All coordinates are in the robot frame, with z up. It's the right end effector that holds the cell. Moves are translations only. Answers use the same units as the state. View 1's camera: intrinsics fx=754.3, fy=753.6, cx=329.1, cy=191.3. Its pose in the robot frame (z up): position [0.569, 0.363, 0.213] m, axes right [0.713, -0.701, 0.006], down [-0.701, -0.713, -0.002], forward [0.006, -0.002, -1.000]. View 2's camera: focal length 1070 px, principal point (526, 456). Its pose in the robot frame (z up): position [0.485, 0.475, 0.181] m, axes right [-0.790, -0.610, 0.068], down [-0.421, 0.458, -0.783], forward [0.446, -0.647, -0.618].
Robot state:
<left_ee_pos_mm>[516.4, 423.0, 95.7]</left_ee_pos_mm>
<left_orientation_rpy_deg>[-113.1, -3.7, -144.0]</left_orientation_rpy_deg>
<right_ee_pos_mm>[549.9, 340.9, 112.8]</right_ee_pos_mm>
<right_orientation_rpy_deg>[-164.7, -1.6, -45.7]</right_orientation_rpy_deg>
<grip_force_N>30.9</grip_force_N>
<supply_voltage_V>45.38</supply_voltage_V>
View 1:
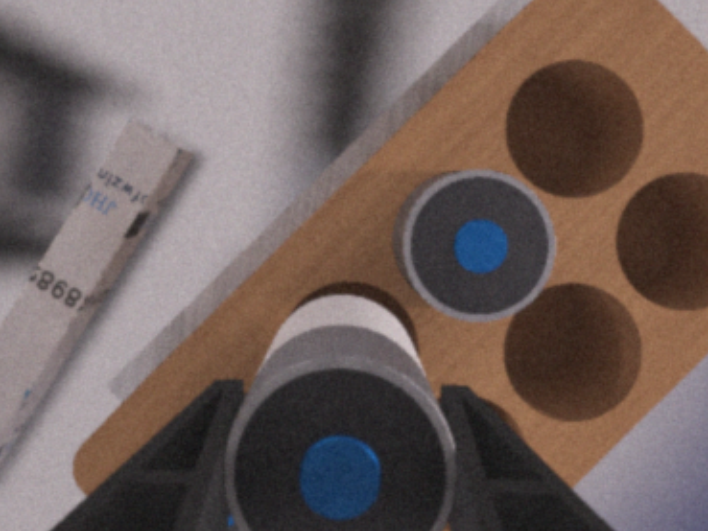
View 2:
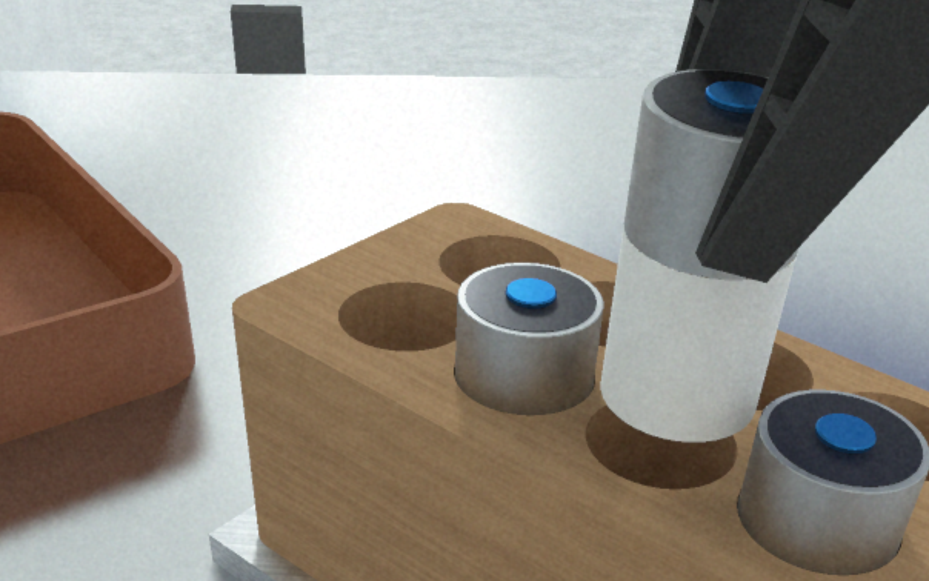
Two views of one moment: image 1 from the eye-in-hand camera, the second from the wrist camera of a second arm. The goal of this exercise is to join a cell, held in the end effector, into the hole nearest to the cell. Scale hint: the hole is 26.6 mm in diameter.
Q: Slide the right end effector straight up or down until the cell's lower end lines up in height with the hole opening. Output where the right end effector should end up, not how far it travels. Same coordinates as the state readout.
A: [549.9, 340.9, 102.0]

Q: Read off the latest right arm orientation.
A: [-164.7, -1.6, -45.7]
